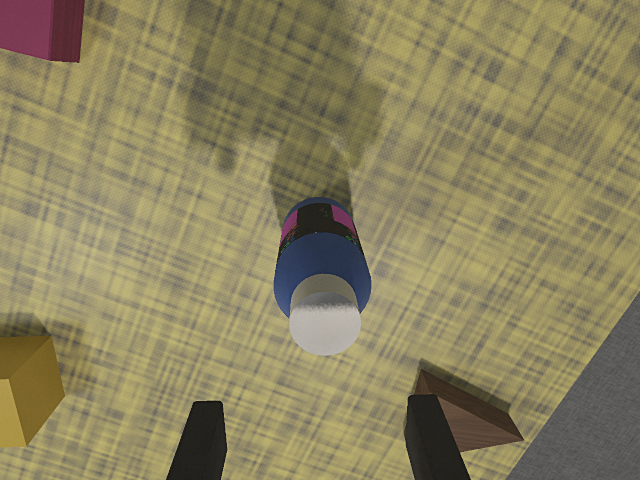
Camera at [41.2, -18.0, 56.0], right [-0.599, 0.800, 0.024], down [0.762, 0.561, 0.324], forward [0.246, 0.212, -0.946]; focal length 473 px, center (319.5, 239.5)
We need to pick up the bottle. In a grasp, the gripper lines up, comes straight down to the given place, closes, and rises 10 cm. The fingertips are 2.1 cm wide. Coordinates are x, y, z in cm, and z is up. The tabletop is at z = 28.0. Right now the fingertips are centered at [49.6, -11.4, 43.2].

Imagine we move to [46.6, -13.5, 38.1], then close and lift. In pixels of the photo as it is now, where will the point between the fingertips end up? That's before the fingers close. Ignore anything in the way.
[316, 260]

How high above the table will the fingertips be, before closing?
10.1 cm

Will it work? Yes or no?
No

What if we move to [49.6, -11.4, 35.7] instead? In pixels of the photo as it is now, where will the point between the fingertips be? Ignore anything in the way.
[313, 313]

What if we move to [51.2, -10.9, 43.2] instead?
[302, 459]

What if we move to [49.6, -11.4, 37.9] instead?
[314, 337]

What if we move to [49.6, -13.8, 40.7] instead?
[264, 343]

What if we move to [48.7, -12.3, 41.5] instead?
[310, 358]

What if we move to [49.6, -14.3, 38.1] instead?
[258, 303]

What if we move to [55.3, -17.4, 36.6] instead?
[139, 343]

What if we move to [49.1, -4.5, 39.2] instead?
[450, 425]
